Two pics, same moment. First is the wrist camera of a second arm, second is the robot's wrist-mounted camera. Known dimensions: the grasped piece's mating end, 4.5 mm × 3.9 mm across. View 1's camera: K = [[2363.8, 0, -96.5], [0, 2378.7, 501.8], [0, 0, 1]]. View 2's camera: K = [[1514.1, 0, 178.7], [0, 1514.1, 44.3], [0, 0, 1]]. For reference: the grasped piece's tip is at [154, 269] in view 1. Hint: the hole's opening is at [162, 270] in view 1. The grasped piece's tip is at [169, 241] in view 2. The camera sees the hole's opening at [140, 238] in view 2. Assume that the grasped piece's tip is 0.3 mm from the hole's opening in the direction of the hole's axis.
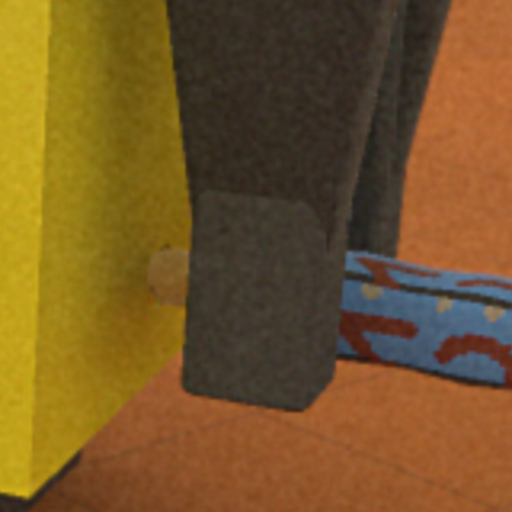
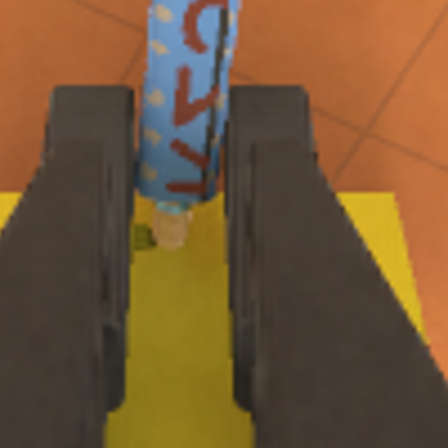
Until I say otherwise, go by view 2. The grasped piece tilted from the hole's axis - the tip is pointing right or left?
left
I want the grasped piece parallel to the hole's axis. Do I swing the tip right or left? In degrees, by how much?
5 degrees right
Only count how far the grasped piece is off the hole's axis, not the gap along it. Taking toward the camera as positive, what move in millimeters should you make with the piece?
-1.1 mm
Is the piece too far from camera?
No
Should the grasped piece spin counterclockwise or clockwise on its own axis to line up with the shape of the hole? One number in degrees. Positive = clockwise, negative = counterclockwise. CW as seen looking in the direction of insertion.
0
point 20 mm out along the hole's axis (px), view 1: [400, 306]
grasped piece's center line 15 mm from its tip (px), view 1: [328, 302]
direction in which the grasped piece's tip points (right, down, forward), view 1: [-0.87, -0.21, 0.45]
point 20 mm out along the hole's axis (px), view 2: [138, 78]
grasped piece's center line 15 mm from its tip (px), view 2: [181, 123]
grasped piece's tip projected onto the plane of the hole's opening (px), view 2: [169, 243]
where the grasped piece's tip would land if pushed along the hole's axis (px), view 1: [150, 269]
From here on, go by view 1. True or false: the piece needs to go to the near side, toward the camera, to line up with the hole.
False
